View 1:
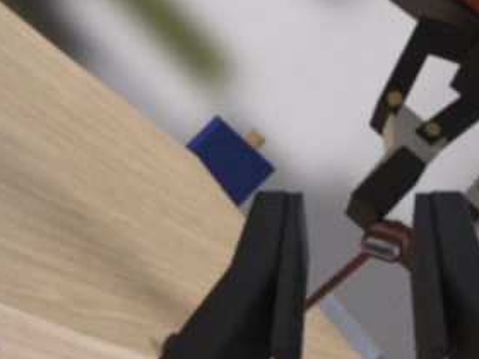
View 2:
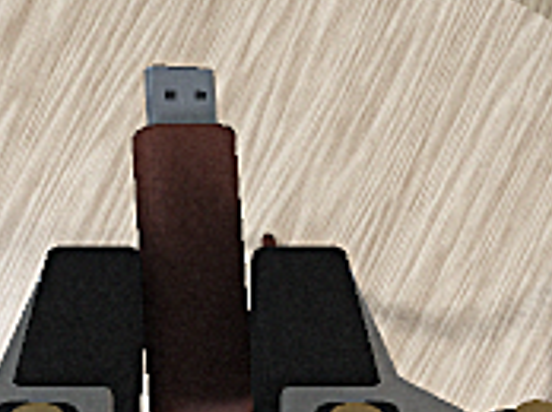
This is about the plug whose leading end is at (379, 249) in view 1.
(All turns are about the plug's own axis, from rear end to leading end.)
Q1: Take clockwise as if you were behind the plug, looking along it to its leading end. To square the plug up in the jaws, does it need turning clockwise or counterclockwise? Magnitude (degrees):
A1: 24 deg counterclockwise
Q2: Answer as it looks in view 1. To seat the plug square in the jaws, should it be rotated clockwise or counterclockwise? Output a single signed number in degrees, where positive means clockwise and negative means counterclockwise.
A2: 24
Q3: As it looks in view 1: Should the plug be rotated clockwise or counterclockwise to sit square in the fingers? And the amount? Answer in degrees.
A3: 24 deg clockwise
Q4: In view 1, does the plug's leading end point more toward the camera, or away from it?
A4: toward
